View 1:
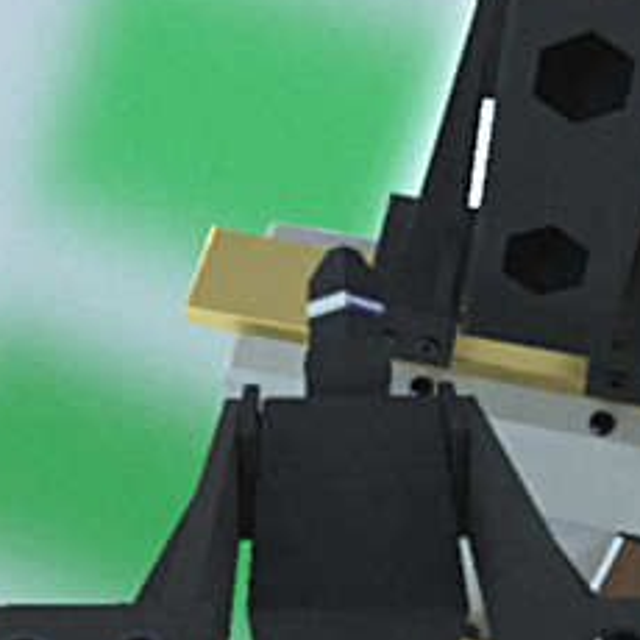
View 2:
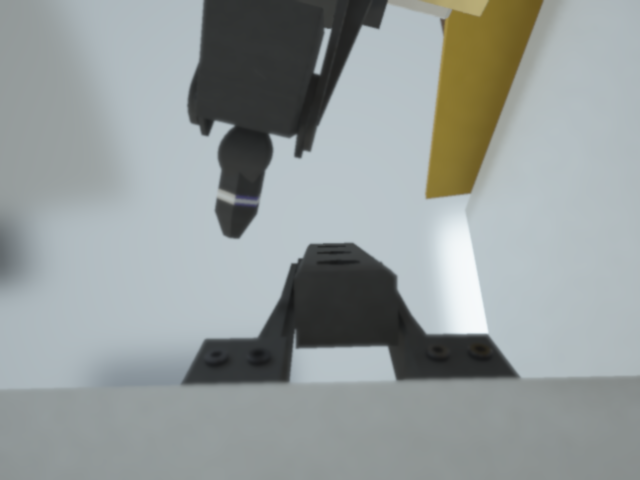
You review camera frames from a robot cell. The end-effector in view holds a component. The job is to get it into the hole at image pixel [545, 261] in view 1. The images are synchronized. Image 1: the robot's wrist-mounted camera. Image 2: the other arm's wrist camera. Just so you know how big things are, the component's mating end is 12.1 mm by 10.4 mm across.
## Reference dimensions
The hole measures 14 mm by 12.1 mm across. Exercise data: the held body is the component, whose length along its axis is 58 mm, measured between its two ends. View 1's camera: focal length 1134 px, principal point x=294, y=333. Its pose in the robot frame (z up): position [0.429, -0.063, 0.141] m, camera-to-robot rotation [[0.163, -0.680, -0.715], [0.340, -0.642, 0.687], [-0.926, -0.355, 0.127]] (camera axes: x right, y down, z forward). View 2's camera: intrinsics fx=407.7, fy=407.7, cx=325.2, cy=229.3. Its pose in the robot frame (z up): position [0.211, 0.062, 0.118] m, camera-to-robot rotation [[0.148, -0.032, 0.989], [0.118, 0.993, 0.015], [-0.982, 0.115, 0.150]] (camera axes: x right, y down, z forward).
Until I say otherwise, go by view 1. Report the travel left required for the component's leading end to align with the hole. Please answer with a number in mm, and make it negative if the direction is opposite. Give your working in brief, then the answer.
Leading end at x=342, y=255, hole at x=545, y=261
Gap along the axis ≈ 7.9 mm
Pushed straight in, it lands at x=354, y=222
Its miss has a component of 194.5 px left
Scale that way ≈ 6.69 px/mm
Offset = 194.5 / 6.69 = 29.1 mm
So: -29.1
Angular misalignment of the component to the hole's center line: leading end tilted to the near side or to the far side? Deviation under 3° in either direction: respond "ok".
near side
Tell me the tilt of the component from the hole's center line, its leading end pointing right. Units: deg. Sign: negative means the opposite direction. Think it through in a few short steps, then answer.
Leading end at x=342, y=255
50 mm back along its center line: x=353, y=582
If it were straight, that would be at x=248, y=522
The difference has a component of 111.5 px right
At about 8.3 px/mm, that's 111.5 / 8.3 = 13.4 mm
Its tail end leans asin(13.4 / 50) = 16° that way, so its leading end points left
So: -16
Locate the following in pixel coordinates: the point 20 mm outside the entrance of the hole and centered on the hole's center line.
x=531, y=353
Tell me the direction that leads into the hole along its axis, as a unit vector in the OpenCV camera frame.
[0.25, -0.67, 0.70]
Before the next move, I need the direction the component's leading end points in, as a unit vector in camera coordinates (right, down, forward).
[0.00, -0.85, 0.53]
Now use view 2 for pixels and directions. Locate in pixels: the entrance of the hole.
x=338, y=262
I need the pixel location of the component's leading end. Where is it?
x=232, y=235
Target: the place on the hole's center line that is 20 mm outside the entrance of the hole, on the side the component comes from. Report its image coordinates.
x=336, y=189
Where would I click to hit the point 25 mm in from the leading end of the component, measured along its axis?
x=248, y=145
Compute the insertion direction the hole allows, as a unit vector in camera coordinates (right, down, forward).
[0.02, 1.00, 0.03]
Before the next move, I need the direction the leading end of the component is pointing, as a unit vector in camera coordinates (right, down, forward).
[-0.23, 0.94, 0.27]
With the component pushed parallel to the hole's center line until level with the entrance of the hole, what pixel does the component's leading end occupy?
x=233, y=264
